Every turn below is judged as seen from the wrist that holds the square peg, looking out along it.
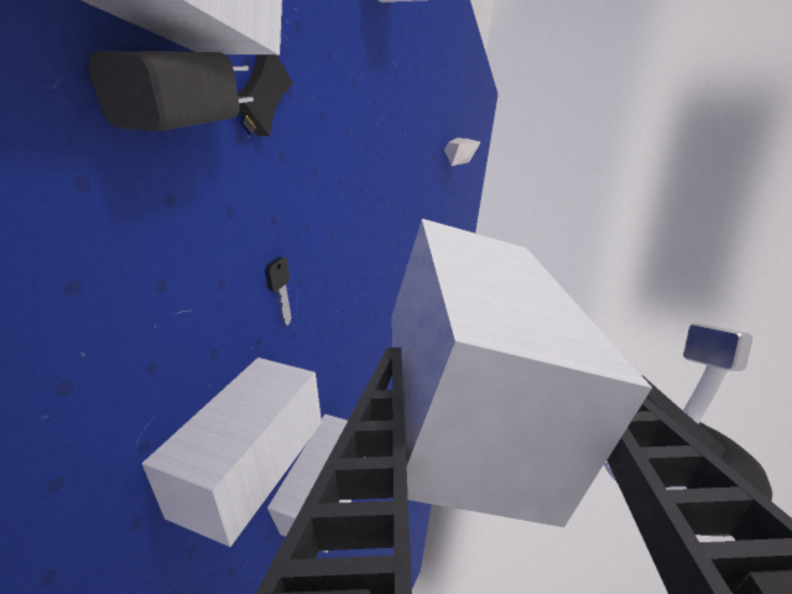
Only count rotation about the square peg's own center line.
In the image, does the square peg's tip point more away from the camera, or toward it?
Away
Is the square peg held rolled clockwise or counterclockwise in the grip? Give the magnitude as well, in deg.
17° clockwise
